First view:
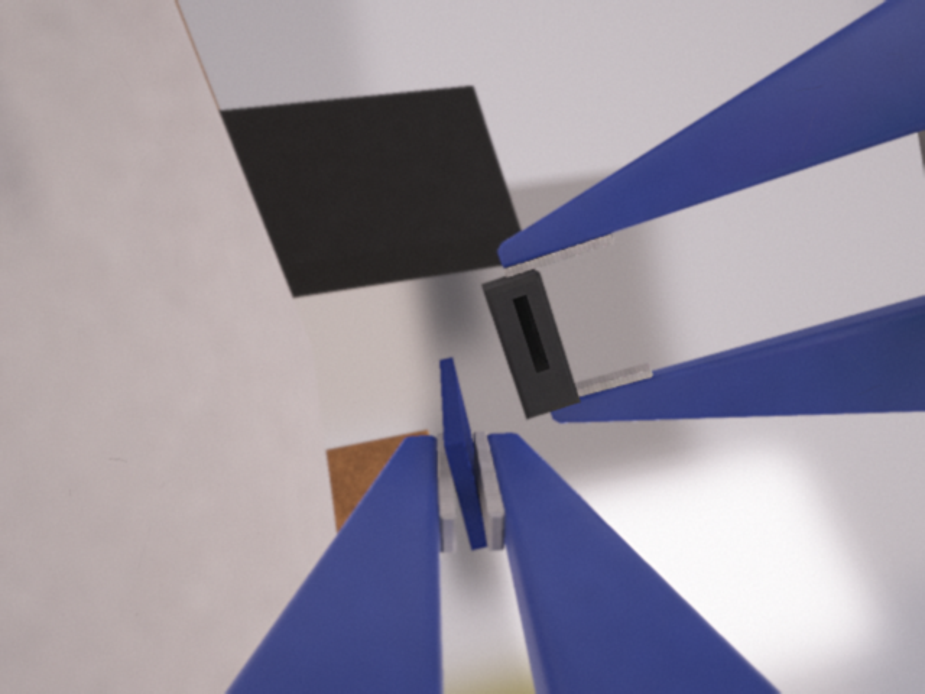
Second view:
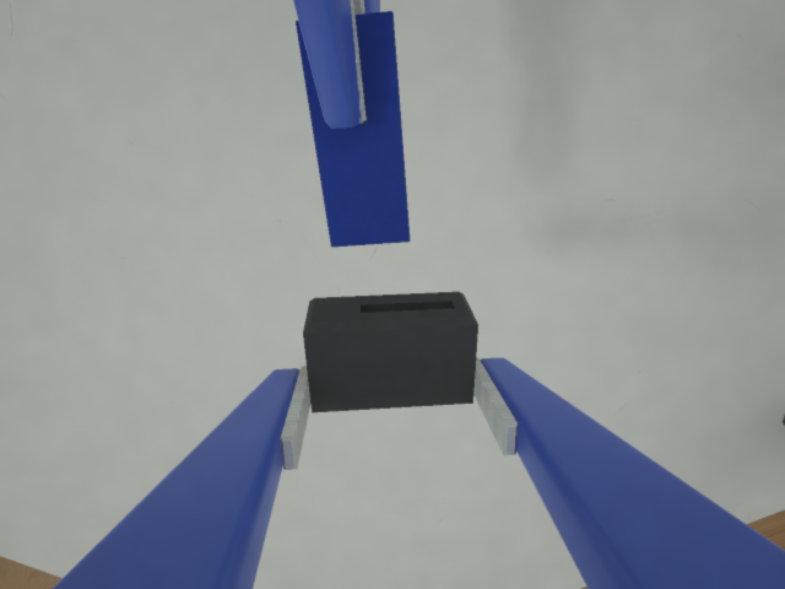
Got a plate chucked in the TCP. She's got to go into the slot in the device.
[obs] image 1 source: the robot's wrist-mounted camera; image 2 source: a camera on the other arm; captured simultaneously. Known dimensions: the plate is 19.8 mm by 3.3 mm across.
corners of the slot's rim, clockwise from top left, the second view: (360,304), (451,300), (455,308), (360,312)
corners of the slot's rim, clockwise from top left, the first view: (512,299), (526,294), (550,368), (536,373)
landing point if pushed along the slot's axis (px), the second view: (371,269)
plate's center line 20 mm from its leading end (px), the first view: (459,427)
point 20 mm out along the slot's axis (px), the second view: (406,215)
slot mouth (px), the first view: (531,334)
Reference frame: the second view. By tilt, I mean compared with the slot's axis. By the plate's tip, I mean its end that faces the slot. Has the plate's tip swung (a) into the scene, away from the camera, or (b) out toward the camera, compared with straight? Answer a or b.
a
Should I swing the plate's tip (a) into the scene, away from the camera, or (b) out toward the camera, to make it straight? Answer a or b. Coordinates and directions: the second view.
b
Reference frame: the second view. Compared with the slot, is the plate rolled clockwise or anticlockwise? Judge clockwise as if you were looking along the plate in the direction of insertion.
clockwise
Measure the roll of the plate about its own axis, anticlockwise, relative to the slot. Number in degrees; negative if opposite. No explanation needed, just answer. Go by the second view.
-6
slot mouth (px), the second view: (407,306)
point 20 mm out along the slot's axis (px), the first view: (542,350)
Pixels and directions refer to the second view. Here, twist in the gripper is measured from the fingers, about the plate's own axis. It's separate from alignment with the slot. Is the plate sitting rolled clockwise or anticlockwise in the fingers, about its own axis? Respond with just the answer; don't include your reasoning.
anticlockwise
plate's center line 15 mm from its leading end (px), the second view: (364,183)
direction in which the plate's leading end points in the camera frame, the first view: [-0.06, -0.27, 0.96]
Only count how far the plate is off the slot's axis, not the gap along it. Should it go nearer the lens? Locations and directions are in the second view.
Yes
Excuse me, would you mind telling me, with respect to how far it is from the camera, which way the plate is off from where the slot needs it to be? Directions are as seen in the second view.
Too far from the camera
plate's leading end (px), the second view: (370,242)
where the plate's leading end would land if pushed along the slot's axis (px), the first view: (455,387)
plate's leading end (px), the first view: (455,395)
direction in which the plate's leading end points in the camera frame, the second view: [0.08, 0.88, 0.46]
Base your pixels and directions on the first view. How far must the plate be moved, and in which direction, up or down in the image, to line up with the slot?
13.9 mm up
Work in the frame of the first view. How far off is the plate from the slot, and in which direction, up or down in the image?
13.9 mm down
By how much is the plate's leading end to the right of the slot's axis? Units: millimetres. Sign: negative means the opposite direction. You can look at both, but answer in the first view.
-19.2
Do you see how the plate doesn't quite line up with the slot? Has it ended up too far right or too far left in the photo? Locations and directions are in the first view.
It's ended up too far left.
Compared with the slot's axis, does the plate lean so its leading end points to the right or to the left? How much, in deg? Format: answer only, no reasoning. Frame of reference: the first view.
3° left
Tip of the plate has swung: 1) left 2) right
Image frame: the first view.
1
